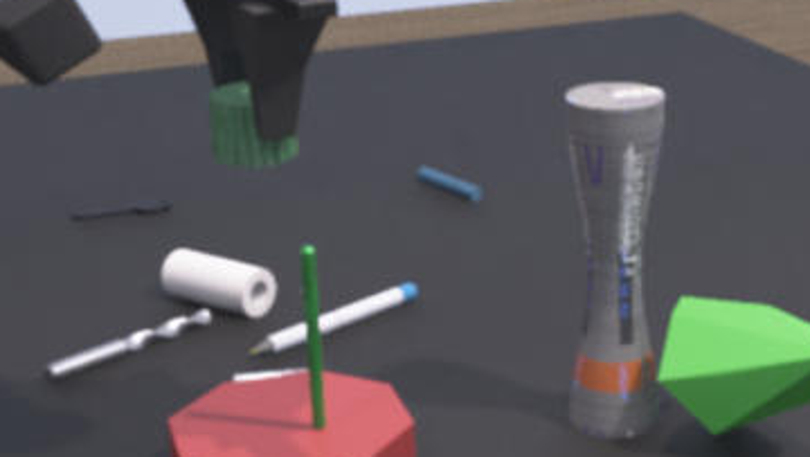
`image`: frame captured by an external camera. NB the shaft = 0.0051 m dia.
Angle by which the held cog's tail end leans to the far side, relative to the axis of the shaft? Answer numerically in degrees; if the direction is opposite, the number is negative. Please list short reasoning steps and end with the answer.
If it were straight, the held cog would be seen about 73° from end-on
It's seen about 71° from end-on
Its tail end leans 73 - 71 = 2° to the near side, so its lower end points to the far side
Answer: -2
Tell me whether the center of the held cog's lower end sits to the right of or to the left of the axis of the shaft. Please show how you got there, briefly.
Lower end at (256, 153), shaft at (307, 247)
Gap along the axis ≈ 27.9 mm
Pushed straight on, it lands at (261, 226)
Its miss has a component of 44.0 px left
Scale that way ≈ 2.84 px/mm
Offset = 44.0 / 2.84 = 15.5 mm
Answer: left
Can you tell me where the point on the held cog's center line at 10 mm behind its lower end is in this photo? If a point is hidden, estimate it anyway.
(253, 126)
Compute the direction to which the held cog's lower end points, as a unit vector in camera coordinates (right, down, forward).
[0.01, 0.92, 0.40]
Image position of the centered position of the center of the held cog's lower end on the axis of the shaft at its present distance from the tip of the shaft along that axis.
(302, 171)
